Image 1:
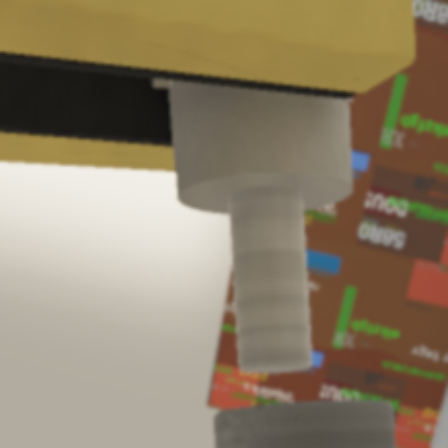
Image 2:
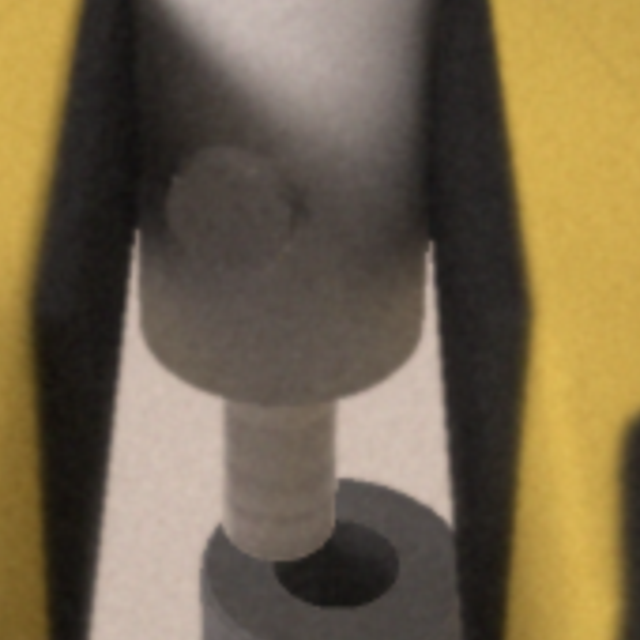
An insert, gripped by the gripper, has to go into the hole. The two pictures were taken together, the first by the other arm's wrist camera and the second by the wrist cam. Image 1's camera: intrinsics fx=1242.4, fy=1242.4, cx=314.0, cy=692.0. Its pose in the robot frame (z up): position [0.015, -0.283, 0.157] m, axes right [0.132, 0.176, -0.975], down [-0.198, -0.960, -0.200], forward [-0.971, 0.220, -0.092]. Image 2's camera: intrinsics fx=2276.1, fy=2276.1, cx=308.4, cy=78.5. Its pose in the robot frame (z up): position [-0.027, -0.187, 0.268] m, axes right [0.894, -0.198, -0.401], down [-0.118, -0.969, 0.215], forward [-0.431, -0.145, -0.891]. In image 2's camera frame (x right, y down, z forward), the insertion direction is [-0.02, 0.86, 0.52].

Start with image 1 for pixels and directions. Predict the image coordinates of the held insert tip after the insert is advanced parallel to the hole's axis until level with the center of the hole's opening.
(278, 411)
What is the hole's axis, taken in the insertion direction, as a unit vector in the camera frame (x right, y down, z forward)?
[0.06, 0.99, 0.16]
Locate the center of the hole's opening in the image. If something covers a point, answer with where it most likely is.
(303, 408)
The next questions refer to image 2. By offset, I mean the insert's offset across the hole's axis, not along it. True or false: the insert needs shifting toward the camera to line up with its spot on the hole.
False
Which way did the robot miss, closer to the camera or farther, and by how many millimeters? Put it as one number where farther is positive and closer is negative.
-0.8 mm
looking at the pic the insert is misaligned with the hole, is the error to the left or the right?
to the left
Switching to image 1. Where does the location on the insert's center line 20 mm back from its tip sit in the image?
(261, 136)
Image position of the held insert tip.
(275, 369)
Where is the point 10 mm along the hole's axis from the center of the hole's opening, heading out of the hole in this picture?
(296, 291)
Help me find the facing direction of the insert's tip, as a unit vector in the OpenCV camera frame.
[0.06, 0.99, 0.16]
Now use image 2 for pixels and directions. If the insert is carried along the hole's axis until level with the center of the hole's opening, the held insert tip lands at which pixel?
(277, 571)
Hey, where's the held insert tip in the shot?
(278, 523)
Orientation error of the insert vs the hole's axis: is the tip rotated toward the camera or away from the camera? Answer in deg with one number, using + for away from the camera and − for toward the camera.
0
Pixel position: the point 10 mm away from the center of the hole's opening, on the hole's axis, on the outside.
(340, 433)
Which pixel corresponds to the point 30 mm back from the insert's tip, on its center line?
(285, 83)
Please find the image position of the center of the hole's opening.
(335, 563)
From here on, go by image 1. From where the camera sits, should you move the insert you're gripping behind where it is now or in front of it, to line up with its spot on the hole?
In front
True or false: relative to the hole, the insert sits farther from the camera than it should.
True
